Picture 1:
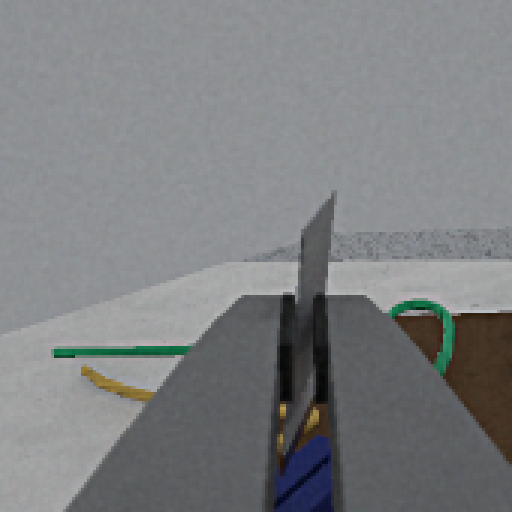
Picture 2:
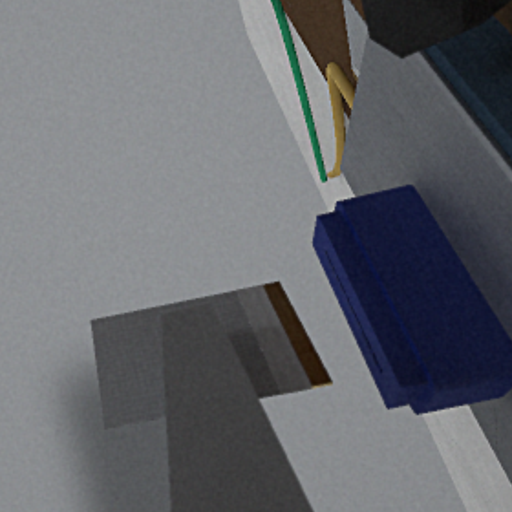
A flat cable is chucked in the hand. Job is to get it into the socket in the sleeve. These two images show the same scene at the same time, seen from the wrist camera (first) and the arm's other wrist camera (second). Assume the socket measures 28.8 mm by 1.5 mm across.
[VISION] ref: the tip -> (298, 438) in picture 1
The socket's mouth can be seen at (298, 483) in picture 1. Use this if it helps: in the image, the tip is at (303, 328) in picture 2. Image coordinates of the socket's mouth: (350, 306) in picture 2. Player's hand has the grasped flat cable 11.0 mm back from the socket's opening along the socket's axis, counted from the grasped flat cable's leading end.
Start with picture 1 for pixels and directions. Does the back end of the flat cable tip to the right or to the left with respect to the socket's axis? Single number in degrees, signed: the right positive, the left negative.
3
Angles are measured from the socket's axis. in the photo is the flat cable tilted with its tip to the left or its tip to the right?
left
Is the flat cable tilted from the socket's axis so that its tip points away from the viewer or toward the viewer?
Away
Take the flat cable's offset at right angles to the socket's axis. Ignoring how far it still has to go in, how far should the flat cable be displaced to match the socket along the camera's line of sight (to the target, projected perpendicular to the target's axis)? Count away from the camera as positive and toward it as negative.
+3.1 mm
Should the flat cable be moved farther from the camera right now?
Yes
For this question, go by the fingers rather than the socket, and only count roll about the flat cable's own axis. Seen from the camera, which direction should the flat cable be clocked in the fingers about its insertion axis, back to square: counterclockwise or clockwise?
counterclockwise
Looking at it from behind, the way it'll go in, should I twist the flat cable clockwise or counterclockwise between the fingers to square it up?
counterclockwise
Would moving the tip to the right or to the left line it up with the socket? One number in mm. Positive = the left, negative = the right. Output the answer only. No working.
-0.3
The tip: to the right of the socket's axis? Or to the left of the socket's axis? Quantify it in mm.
Left, 0.3 mm
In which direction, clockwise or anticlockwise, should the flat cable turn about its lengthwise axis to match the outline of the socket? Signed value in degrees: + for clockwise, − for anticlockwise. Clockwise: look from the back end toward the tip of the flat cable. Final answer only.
17
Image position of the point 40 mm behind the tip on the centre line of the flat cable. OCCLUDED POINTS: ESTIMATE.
(318, 228)
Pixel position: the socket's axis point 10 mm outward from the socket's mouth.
(300, 435)
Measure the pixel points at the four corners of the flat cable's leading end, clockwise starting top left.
(311, 406), (314, 406), (283, 475), (280, 474)
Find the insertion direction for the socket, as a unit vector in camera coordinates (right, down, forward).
[-0.03, 0.95, 0.30]
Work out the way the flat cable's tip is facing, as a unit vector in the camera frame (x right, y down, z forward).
[-0.08, 0.94, 0.33]
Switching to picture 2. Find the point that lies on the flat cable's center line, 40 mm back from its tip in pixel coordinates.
(113, 366)
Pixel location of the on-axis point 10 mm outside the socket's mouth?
(302, 316)
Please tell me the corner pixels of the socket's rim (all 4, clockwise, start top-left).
(324, 247), (381, 370), (380, 373), (323, 251)
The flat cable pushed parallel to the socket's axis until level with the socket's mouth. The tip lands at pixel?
(356, 316)
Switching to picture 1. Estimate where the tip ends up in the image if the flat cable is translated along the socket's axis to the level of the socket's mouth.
(296, 491)
